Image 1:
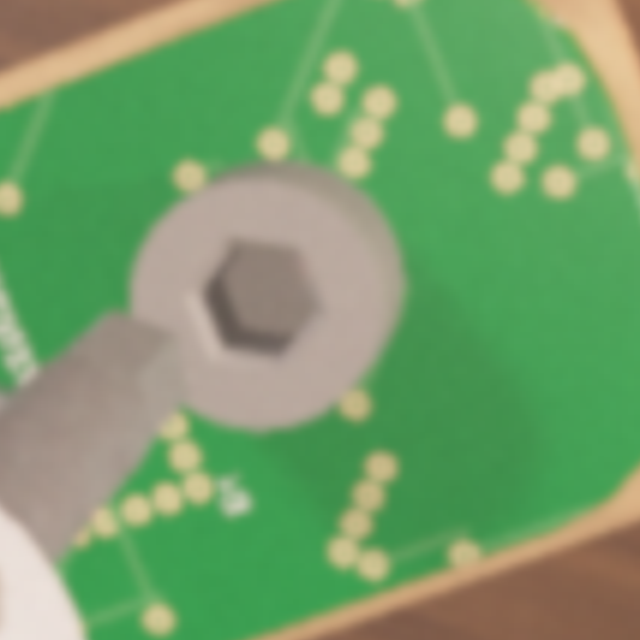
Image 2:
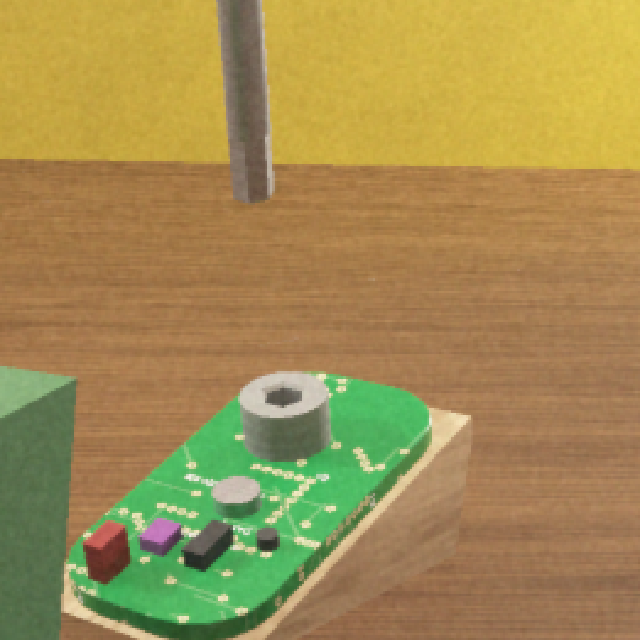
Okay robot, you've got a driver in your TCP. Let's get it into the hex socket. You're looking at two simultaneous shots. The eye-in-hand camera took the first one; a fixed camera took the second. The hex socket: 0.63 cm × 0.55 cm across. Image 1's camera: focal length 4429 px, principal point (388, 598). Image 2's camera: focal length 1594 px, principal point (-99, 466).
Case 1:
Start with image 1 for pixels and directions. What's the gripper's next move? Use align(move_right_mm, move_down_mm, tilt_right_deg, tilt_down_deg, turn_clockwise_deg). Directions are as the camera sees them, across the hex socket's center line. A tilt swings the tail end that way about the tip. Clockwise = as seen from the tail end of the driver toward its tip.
align(0.2, 2.3, 0, -3, -12)
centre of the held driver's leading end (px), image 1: (128, 371)
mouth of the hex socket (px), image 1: (255, 305)
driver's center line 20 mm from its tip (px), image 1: (31, 478)
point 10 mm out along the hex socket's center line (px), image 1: (222, 336)
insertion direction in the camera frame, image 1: [0.14, -0.23, 0.96]
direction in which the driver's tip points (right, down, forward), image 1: [0.14, -0.27, 0.95]
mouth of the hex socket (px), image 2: (283, 394)
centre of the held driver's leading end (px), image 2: (253, 196)
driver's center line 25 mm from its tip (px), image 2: (241, 31)
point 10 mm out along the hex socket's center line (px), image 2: (277, 338)
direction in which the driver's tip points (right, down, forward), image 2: [0.19, 0.81, 0.56]
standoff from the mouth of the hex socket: 33.0 mm
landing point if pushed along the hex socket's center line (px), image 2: (272, 389)
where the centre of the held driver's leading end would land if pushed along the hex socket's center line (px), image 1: (251, 261)
